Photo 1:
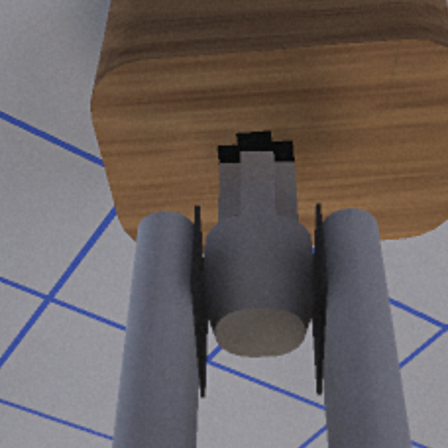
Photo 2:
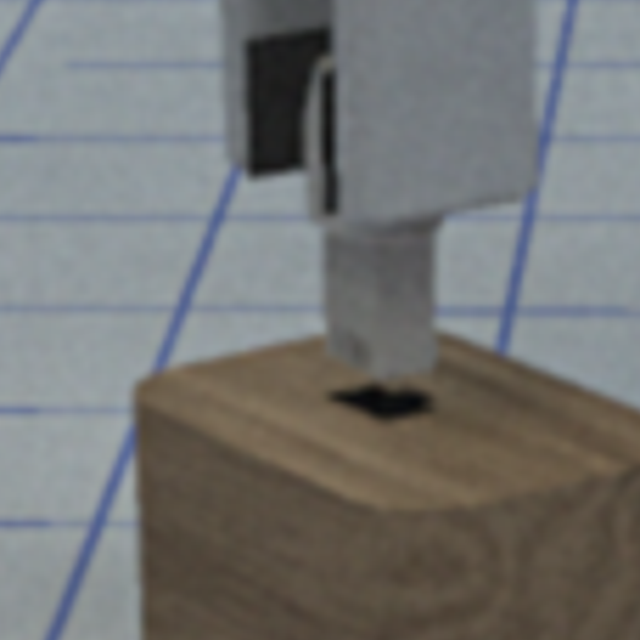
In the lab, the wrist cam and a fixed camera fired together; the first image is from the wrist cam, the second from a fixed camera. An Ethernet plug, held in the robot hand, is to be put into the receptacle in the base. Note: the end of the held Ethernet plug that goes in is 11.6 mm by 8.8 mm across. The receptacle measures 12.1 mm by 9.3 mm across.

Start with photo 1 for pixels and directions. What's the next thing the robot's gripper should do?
Roll the Ethernet plug 4 degrees counterclockwise, as seen from its rear end. Then push it straight in.
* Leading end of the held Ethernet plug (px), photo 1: [257, 178]
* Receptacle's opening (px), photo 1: [256, 160]
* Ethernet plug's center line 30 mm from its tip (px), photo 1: [260, 321]
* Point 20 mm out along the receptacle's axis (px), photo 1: [258, 247]
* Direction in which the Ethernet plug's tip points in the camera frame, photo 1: [-0.04, -0.70, 0.71]
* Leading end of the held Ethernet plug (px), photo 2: [379, 362]
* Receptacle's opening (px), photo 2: [380, 402]
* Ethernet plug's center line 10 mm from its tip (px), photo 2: [377, 270]
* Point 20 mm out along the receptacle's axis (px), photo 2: [375, 217]
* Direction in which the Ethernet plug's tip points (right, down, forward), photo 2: [0.03, 0.97, 0.22]
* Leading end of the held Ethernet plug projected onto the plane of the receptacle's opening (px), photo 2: [380, 402]
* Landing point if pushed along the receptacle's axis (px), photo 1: [257, 160]
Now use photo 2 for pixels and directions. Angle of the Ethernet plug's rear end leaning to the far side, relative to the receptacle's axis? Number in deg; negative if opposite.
0
